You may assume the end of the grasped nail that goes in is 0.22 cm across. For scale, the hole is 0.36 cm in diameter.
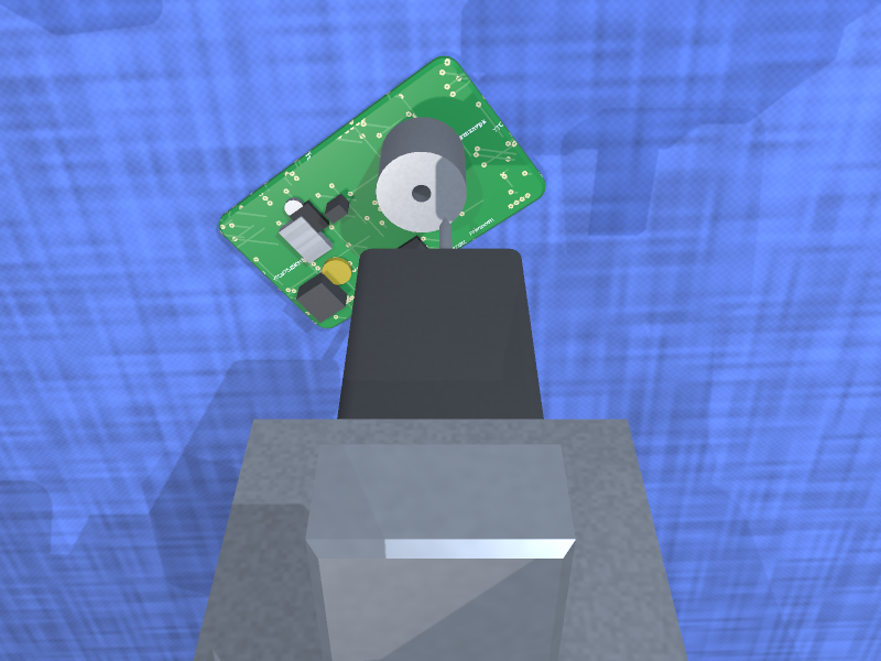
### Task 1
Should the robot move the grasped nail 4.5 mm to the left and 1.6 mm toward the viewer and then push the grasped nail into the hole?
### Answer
Yes. It's already straight, so go ahead.
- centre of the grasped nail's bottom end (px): (445, 218)
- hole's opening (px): (421, 193)
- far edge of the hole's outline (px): (421, 202)
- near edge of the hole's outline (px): (421, 184)
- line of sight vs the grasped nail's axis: 30°
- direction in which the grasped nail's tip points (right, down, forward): [0.00, -0.61, 0.79]
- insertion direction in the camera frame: [0.00, -0.61, 0.79]
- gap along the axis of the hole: 6.2 mm
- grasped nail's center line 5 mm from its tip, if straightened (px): (445, 232)
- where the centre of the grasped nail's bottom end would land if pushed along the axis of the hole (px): (445, 201)
